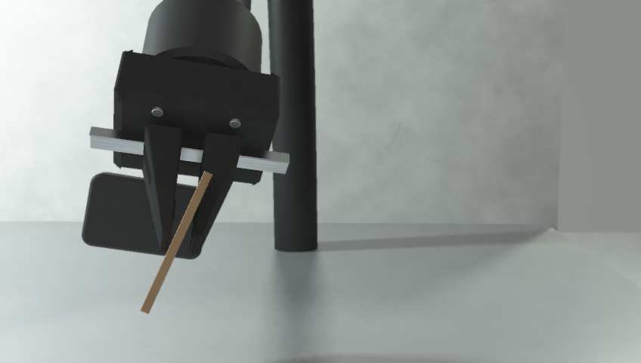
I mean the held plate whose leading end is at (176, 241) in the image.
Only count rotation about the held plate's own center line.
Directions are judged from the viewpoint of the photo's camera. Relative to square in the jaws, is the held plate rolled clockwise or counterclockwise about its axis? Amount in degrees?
clockwise, 17°
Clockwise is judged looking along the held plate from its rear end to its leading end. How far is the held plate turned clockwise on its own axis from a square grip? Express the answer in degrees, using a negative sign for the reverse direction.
-17
